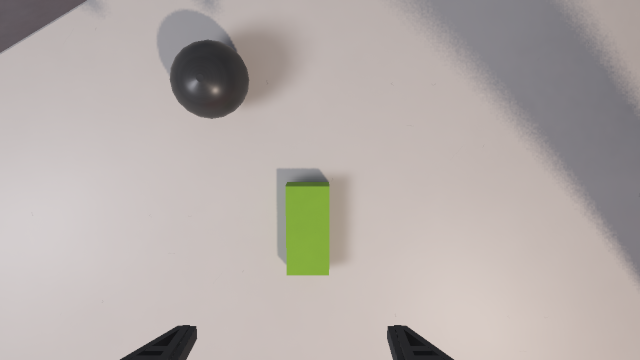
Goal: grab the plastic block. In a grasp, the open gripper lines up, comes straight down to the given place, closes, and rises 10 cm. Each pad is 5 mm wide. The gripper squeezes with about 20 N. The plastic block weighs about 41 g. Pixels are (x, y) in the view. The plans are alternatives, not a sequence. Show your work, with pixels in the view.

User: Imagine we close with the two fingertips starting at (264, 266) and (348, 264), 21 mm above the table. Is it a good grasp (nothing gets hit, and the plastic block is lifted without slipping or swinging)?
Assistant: Way in: clear.
Between the pads: nothing. They close 3 mm short of it.
Answer: No.

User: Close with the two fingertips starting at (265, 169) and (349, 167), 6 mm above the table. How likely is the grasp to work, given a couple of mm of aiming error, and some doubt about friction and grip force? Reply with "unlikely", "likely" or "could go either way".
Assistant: Way in: clear.
Between the pads: nothing. They close 9 mm to the side of it.
Answer: unlikely

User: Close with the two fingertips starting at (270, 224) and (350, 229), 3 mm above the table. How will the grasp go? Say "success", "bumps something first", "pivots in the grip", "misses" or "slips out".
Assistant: Way in: clear.
The fingers overlap it by 15 mm from their tips.
Width at the pads: 34 mm
Once gripped, the pads press on it head-on.
Weight: about 41 g
Center of mass: (308, 228), 1 mm horizontally from the middle of where it's gripped
The pads can hold that.
Answer: success

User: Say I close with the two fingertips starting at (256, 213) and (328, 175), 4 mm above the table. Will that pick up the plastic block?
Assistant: Way in: clear.
The fingers overlap it by 14 mm from their tips.
They only catch its edge, so the first finger pushes it aside.
Answer: No.

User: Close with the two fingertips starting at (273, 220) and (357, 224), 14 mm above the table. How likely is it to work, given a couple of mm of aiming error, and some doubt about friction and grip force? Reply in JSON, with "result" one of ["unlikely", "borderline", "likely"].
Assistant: Way in: clear.
The fingers overlap it by 4 mm from their tips.
Width at the pads: 33 mm
Once gripped, the pads press on it head-on.
Weight: about 41 g
Center of mass: (308, 228), 7 mm horizontally from the middle of where it's gripped
The pads can hold that.
Answer: {"result": "likely"}

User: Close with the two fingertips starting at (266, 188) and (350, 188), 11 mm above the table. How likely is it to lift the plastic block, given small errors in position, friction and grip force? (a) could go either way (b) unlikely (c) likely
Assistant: Way in: clear.
The fingers overlap it by 7 mm from their tips.
Width at the pads: 33 mm
Once gripped, the pads press on it head-on.
Weight: about 41 g
Center of mass: (308, 228), 34 mm horizontally from the middle of where it's gripped
The pads can hold that.
Answer: c
